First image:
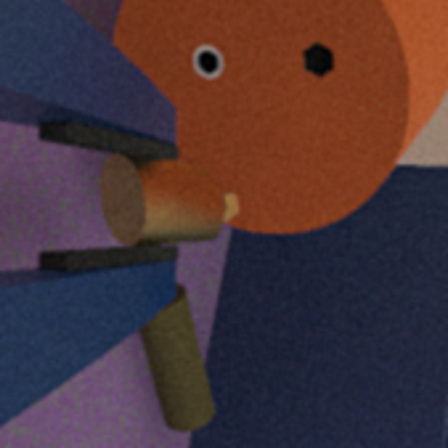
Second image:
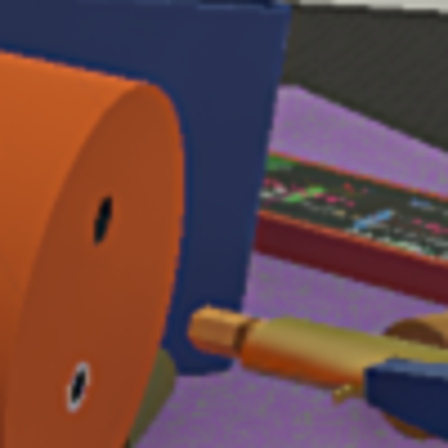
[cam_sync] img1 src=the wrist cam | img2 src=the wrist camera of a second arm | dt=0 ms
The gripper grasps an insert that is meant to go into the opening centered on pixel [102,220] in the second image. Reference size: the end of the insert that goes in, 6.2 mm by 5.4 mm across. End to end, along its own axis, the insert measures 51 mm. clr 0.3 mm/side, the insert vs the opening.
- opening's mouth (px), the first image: [318, 60]
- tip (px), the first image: [225, 205]
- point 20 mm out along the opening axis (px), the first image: [281, 87]
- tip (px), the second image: [201, 328]
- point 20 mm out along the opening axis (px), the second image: [246, 254]
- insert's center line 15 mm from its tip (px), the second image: [282, 346]
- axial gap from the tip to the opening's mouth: 7.9 mm
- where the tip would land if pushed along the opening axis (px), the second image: [150, 315]
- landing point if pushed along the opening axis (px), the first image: [240, 191]

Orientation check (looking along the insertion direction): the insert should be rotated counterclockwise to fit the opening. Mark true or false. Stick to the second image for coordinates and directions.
False

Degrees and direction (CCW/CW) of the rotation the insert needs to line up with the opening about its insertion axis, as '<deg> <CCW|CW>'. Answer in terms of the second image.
11 CW

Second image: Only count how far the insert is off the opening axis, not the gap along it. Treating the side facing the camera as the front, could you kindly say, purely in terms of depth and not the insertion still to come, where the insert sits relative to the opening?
Behind it

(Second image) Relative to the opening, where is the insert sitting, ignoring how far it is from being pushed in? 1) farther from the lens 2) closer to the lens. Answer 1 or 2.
1

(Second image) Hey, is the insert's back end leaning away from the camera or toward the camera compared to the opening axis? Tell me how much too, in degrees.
24 degrees toward

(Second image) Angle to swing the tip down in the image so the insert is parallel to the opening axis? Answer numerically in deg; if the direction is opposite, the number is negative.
-1
